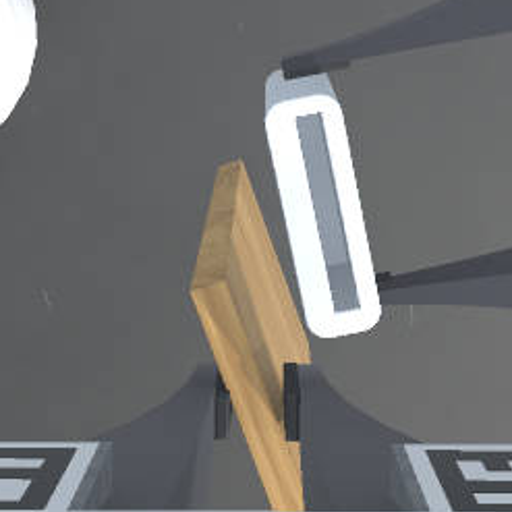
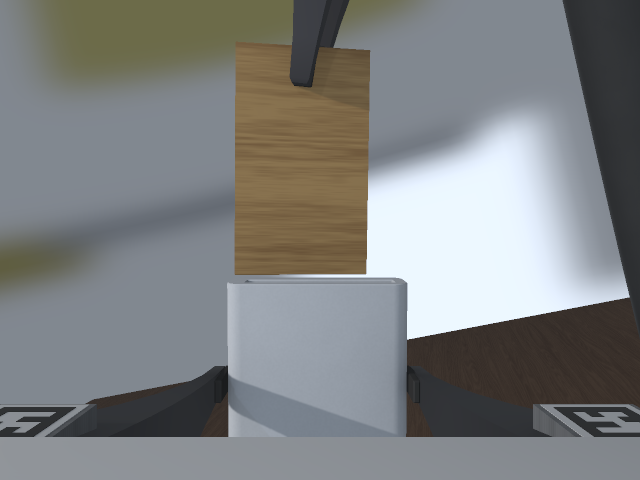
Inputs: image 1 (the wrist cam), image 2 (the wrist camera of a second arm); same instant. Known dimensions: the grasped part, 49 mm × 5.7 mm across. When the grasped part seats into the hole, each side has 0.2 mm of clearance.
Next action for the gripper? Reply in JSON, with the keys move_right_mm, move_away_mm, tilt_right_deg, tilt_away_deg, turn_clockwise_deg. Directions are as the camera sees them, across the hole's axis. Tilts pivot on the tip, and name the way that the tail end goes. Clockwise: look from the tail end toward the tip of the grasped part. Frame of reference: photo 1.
{"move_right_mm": 16.0, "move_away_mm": -8.9, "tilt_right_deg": 0, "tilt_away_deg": 1, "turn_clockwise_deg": 8}
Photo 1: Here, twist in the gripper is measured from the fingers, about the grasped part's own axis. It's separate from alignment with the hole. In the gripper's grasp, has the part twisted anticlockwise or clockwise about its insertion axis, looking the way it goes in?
Anticlockwise
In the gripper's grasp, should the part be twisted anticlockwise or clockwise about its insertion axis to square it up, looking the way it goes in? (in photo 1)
Clockwise
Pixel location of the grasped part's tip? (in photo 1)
(264, 256)
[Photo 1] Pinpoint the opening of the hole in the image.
(327, 214)
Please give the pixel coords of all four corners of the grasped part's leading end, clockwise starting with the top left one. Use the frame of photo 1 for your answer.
(218, 166), (241, 158), (308, 344), (286, 351)
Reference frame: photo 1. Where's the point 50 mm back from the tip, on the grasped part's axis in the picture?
(263, 342)
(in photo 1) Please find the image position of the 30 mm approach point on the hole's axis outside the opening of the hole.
(336, 256)
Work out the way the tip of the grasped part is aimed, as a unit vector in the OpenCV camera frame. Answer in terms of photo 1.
[-0.01, -0.15, 0.99]
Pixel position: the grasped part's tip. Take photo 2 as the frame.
(301, 273)
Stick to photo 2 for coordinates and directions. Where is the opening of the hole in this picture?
(320, 280)
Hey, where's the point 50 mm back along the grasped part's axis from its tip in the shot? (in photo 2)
(302, 139)
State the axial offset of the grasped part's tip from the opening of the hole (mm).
0 mm
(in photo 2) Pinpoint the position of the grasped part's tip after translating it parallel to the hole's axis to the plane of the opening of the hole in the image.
(301, 275)
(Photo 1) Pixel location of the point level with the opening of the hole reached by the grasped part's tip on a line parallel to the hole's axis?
(264, 256)
